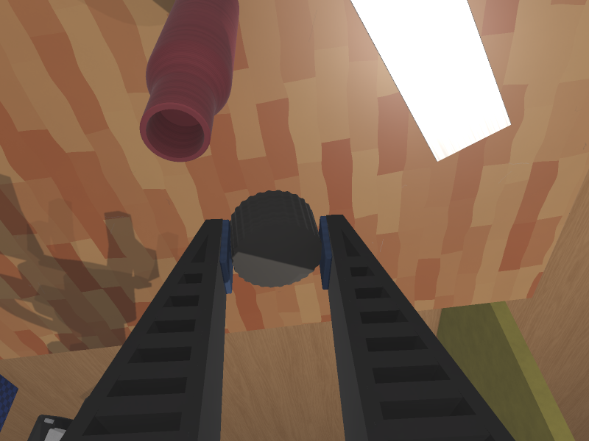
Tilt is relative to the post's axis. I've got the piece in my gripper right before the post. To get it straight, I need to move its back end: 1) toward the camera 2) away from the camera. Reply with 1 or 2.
2
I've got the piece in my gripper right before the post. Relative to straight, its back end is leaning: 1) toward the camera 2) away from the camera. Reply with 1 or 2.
1
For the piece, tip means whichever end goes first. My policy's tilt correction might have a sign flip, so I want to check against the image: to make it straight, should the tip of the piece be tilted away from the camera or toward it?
The tip should be tilted toward the camera.
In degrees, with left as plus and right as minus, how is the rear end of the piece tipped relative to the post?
-6°
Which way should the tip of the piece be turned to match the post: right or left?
Right
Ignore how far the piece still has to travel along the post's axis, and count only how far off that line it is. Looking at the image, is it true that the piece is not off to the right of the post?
No
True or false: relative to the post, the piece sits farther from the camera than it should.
True
